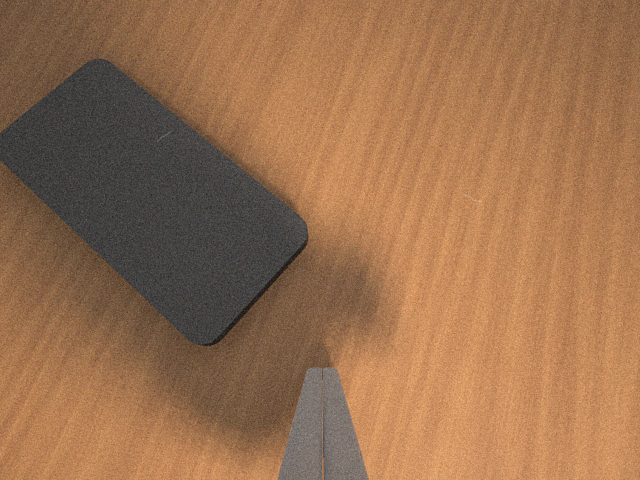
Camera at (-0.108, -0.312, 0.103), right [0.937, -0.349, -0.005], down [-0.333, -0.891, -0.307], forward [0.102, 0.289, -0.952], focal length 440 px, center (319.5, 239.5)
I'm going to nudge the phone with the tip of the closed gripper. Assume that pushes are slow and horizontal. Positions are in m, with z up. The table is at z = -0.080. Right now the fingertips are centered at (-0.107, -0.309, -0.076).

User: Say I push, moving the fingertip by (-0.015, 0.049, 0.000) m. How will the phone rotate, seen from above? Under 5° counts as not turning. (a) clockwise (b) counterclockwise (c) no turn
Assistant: c
